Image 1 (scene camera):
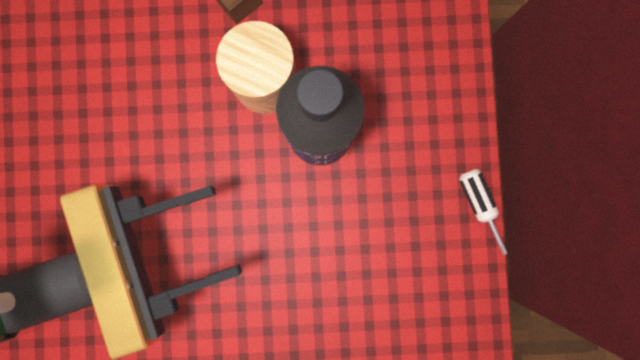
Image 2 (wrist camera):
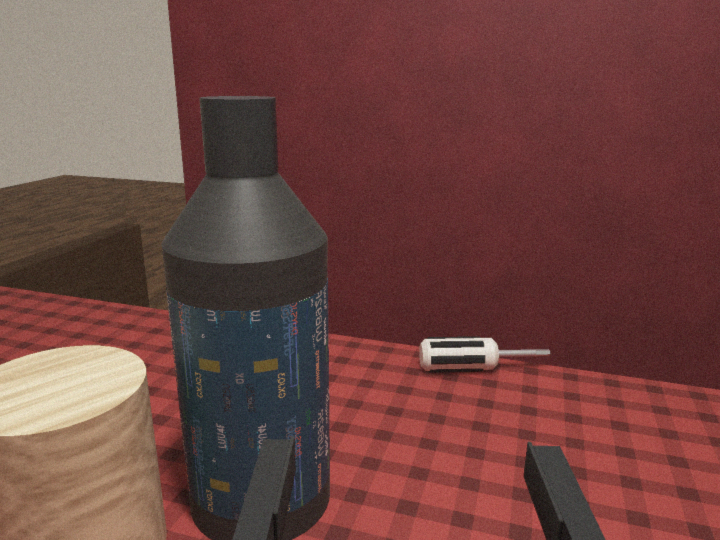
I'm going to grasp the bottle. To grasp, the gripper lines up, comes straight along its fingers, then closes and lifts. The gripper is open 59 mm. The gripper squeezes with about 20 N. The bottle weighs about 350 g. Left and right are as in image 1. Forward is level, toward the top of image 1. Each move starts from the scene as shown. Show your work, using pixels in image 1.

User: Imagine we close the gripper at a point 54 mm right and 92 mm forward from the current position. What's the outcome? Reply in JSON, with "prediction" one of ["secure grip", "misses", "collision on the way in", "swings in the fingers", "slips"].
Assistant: Open fingertips: (283, 80) and (307, 149)
Their height above the table: 99 mm
Way in: a finger hits the bottle at (301, 151).
Answer: {"prediction": "collision on the way in"}

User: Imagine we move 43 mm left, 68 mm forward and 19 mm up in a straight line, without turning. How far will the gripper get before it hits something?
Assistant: Path of the gripper's tip: (227, 229) to (166, 141)
Height above the table: 99 mm to 118 mm
Nothing is in the way.
Answer: All the way

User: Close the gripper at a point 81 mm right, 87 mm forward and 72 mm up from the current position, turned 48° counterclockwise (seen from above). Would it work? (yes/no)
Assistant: Open fingertips: (289, 84) and (373, 120)
Their height above the table: 171 mm
Way in: clear.
The fingers overlap it by 13 mm from their tips.
Width at the pads: 27 mm
Once gripped, the pads press on it about 5° from head-on.
Weight: about 350 g
Center of mass: (320, 121)
The pads can hold that.
Answer: yes
